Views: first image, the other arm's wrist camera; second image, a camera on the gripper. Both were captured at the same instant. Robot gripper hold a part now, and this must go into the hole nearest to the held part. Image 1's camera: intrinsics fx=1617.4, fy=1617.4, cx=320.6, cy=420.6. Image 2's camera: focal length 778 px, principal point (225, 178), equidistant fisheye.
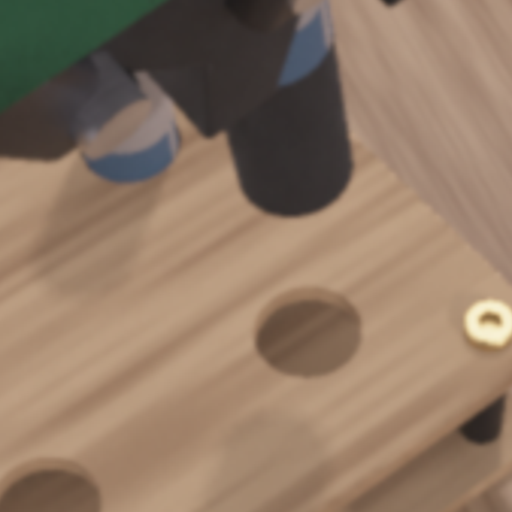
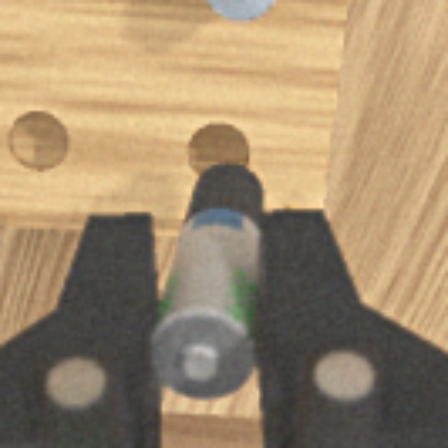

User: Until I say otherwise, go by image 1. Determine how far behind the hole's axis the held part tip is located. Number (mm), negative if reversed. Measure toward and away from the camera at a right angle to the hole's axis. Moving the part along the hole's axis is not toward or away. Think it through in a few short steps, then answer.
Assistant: Image 1: tip at (295, 171), hole at (307, 331)
Image 2: tip at (228, 195), hole at (218, 153)
Let g be the gap along the axis, d the offset away from image 1's camera, and s the offset to the right in image 1
s ≈ 0.1 mm
In image 1 it looks 14.3 mm out along the axis: 0.56 g + 0.83 d = 14.3
In image 2 it looks 6.3 mm out along the axis: 0.3 g - 0.7 d + 0.64 s = 6.3
Solving: g = 23.7 mm, d = 1.2 mm
Answer: 1.2
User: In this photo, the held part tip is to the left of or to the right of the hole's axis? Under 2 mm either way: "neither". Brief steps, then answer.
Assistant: Tip at (295, 171), hole at (307, 331)
Gap along the axis ≈ 23.7 mm
Pushed straight in, it lands at (308, 320)
Its miss has a component of 1.1 px to the right
Scale that way ≈ 9.85 px/mm
Offset = 1.1 / 9.85 = 0.1 mm
Answer: neither
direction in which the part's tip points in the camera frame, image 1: [0.11, 0.45, 0.89]
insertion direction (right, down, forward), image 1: [0.04, 0.51, 0.86]
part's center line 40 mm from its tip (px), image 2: (204, 336)
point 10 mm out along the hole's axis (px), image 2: (220, 171)
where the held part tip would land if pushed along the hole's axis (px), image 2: (223, 147)
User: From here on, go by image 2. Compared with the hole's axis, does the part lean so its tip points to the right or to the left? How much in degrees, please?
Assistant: right, 5°
